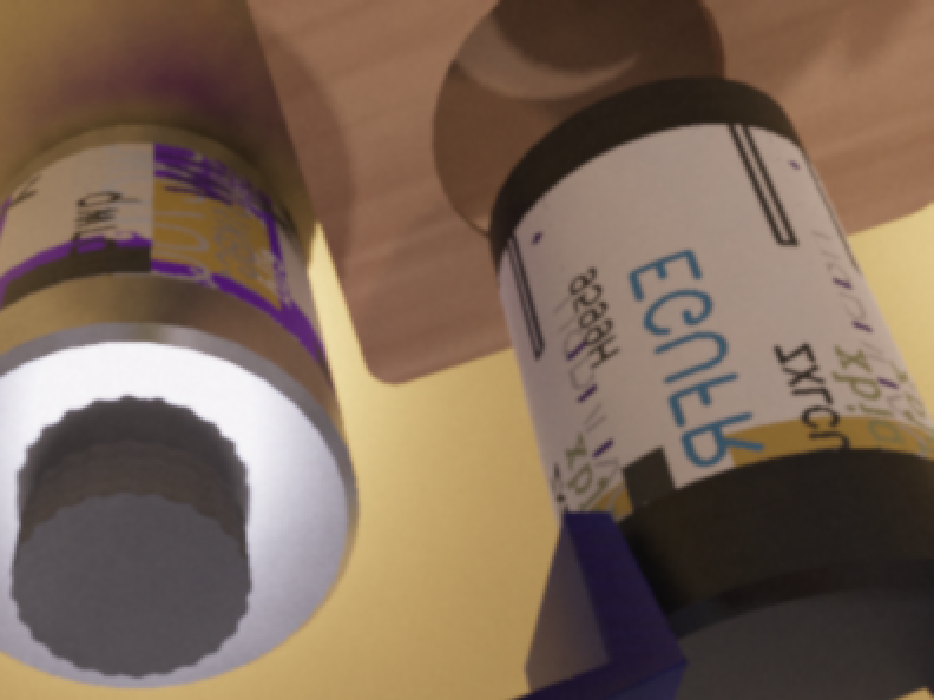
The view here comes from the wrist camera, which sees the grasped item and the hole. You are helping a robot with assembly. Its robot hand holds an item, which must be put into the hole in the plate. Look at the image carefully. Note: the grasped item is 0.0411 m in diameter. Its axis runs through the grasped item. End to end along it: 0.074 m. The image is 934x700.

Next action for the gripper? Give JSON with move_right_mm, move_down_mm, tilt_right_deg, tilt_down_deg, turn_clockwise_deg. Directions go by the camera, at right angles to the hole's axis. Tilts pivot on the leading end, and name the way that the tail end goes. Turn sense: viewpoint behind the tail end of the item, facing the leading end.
{"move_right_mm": -4.2, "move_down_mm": -5.2, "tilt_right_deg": -2, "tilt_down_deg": -21, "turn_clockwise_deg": 0}
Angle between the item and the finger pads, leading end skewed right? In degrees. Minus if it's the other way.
-1
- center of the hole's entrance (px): (576, 116)
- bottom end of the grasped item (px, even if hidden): (633, 194)
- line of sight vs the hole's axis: 25°
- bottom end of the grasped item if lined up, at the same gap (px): (613, 157)
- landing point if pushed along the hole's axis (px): (596, 151)
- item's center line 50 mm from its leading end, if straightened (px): (785, 367)
